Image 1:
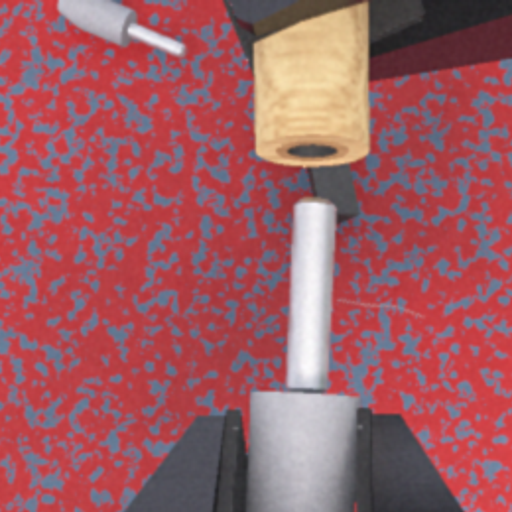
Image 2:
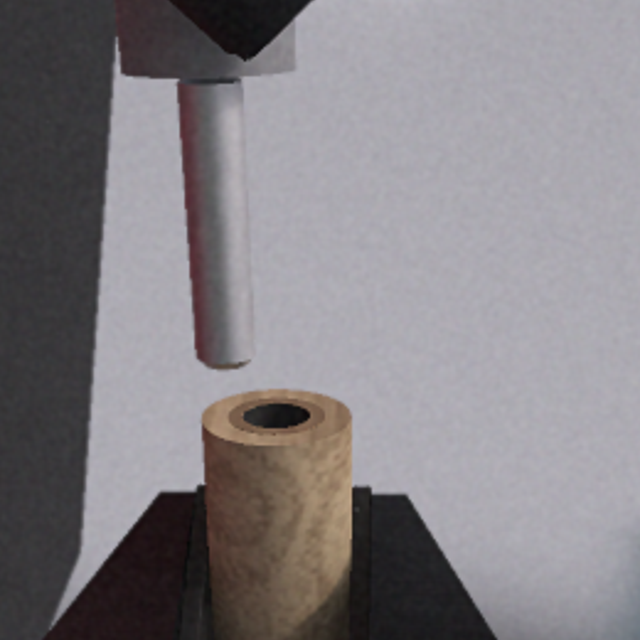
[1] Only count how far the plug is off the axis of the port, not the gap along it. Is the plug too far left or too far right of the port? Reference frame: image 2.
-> left
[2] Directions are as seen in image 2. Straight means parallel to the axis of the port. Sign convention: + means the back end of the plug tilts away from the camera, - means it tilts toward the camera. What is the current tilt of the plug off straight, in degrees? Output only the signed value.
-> +4
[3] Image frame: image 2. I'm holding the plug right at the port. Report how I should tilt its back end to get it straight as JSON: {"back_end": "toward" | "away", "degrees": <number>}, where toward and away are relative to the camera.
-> {"back_end": "toward", "degrees": 4}
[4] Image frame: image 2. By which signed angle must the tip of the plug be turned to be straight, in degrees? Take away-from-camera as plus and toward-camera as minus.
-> +4°
